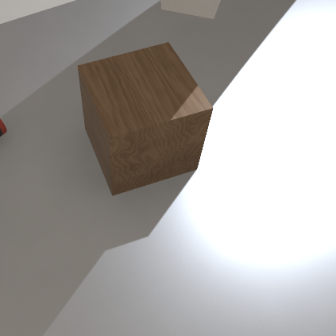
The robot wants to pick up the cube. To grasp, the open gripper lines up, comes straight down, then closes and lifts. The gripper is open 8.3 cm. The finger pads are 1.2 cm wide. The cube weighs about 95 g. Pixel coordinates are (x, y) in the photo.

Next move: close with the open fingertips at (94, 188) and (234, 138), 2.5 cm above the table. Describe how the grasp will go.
It's held firmly, and lifts cleanly.
